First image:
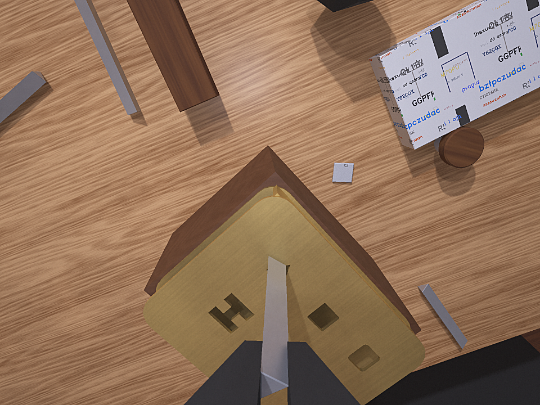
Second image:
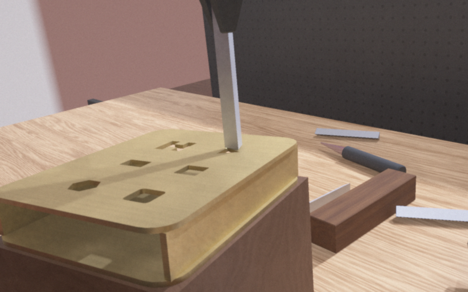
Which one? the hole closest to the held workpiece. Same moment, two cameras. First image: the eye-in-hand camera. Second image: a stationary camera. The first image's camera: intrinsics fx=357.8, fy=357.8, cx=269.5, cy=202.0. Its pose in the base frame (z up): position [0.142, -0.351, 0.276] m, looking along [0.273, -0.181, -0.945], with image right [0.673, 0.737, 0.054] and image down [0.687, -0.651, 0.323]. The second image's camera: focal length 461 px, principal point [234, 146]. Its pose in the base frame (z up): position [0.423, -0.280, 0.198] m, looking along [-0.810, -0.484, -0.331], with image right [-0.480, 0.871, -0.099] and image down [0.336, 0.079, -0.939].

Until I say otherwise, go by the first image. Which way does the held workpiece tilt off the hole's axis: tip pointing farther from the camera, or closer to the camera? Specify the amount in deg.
closer, 1°

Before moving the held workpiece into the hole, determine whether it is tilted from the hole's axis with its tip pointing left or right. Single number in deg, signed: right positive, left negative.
1

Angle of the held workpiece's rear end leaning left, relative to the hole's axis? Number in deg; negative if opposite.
1

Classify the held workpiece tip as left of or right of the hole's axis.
left

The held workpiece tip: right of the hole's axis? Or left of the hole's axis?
left

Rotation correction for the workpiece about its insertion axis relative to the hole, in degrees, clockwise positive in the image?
-43

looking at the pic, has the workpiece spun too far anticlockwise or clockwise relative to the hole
clockwise

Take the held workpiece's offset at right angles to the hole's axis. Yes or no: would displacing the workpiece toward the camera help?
No

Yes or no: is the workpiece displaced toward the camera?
Yes
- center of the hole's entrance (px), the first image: [279, 273]
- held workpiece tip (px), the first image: [274, 264]
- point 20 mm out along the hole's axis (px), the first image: [280, 293]
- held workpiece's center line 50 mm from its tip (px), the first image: [272, 323]
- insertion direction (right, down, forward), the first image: [0.00, -0.27, 0.96]
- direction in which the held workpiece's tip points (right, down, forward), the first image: [0.03, -0.29, 0.96]
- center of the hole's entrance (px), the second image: [227, 150]
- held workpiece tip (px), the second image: [235, 147]
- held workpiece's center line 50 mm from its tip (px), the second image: [227, 56]
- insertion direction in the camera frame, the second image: [0.06, 0.96, 0.26]
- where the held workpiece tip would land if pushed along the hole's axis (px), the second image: [235, 148]
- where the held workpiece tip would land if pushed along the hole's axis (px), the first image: [274, 264]

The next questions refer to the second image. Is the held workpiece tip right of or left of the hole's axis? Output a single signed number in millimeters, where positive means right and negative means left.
4.1

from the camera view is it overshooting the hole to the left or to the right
to the right
